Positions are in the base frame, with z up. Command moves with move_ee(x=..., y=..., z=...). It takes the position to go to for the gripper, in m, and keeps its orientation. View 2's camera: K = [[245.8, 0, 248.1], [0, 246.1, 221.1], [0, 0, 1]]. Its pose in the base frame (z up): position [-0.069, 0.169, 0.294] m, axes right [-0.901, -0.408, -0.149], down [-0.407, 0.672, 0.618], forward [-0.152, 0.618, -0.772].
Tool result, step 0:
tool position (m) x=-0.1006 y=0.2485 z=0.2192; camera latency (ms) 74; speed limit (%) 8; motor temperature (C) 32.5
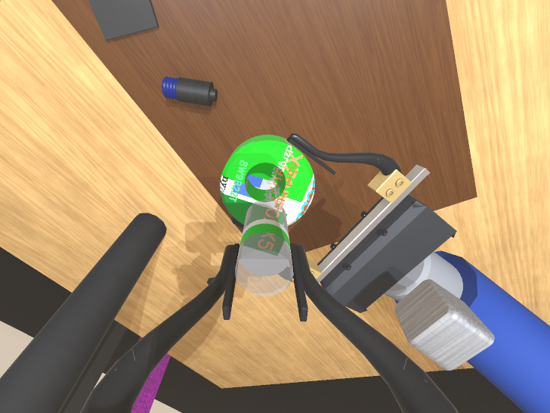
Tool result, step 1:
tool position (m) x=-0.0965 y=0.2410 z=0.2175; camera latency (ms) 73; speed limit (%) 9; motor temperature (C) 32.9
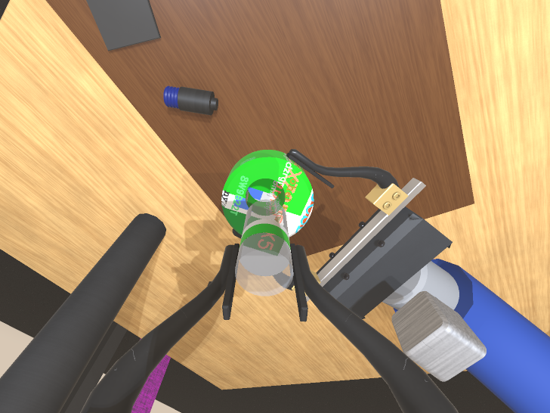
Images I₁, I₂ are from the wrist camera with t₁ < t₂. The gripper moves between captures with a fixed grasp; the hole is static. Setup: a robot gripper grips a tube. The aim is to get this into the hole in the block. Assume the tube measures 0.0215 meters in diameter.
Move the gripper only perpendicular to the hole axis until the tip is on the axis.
move_ee(x=-0.0936, y=0.2363, z=0.2164)
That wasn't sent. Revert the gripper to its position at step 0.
move_ee(x=-0.1006, y=0.2485, z=0.2192)
